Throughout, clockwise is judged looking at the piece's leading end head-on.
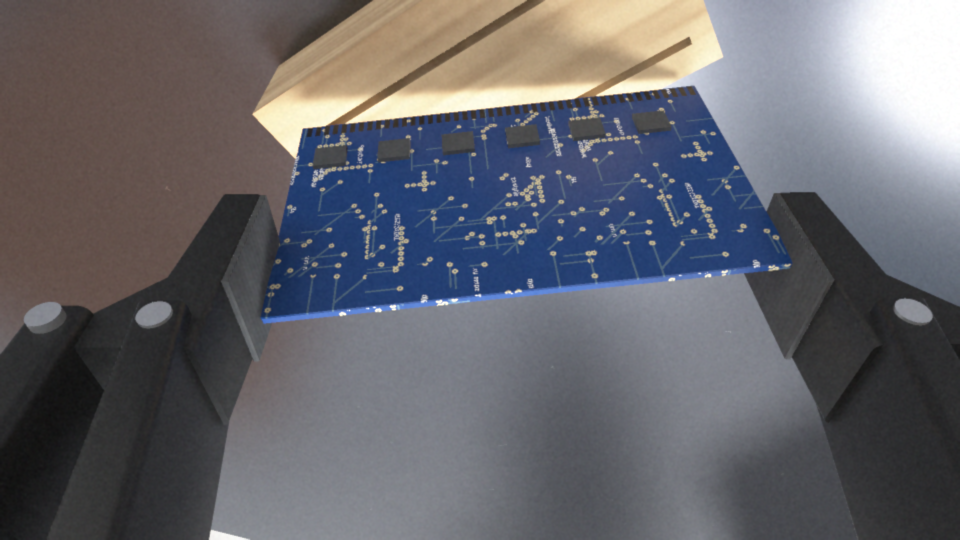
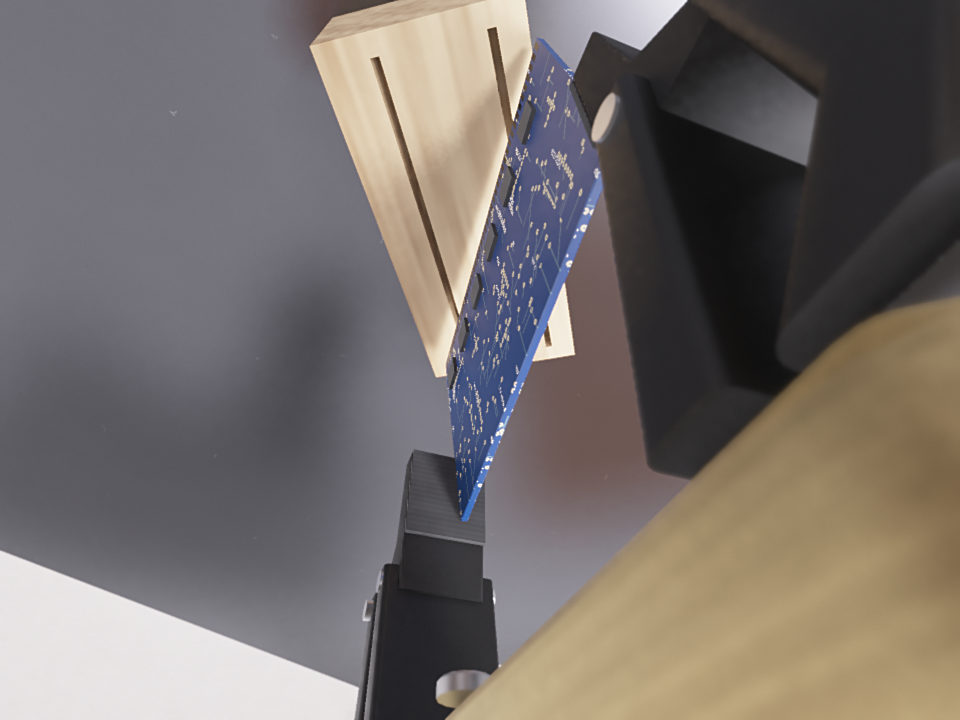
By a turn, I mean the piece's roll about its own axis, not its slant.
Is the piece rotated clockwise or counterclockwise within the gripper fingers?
clockwise
